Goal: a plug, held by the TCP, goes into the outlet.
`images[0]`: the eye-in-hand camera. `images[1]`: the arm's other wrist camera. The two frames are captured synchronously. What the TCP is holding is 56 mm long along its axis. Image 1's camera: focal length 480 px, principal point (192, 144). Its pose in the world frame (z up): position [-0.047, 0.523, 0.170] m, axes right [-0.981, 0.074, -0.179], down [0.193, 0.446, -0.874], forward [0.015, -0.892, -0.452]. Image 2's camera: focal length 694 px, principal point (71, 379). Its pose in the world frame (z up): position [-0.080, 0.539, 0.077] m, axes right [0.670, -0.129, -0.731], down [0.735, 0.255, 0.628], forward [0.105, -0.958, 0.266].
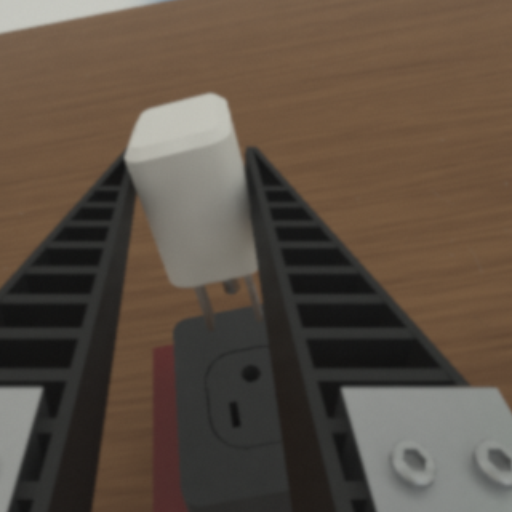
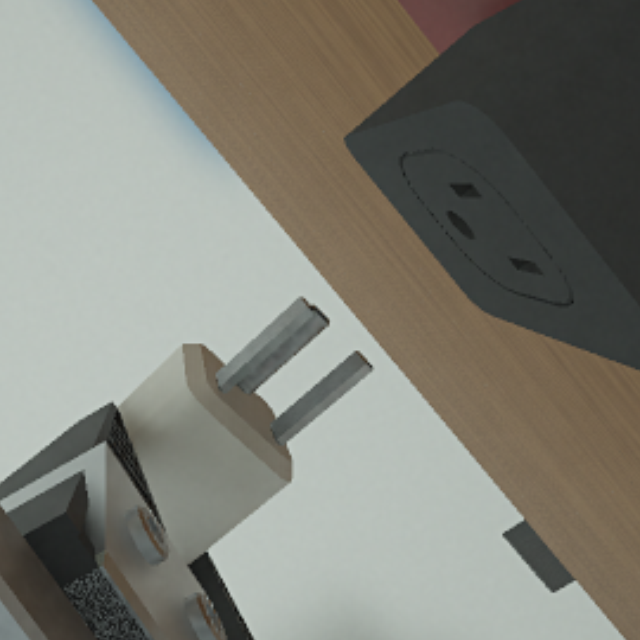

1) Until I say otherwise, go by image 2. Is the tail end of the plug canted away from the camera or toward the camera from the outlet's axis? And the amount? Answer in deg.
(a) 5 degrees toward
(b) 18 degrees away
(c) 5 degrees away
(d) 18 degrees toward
c
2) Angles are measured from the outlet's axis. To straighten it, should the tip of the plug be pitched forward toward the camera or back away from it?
The tip should be pitched back away from the camera.
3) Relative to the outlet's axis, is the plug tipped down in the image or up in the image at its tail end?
Down
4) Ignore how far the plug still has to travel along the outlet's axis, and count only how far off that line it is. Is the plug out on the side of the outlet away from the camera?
Yes
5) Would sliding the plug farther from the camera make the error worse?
Yes
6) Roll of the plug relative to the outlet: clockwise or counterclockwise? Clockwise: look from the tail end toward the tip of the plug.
Clockwise
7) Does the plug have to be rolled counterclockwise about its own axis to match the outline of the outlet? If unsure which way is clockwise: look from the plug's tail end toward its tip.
Yes
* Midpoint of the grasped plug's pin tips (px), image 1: (234, 304)
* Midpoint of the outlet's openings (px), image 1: (254, 392)
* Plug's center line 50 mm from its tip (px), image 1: (183, 143)
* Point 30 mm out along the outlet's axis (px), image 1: (240, 313)
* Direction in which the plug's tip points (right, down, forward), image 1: [0.27, 0.88, 0.39]
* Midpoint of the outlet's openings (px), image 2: (478, 226)
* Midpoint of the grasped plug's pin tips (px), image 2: (329, 321)
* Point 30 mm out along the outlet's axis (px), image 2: (296, 367)
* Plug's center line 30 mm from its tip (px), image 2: (193, 442)
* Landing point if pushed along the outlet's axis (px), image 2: (449, 228)
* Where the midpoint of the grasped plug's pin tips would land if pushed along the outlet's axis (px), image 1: (244, 358)
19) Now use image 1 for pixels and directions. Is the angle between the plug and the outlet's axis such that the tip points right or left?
Right
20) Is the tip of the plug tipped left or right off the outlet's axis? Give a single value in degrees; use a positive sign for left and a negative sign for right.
-5
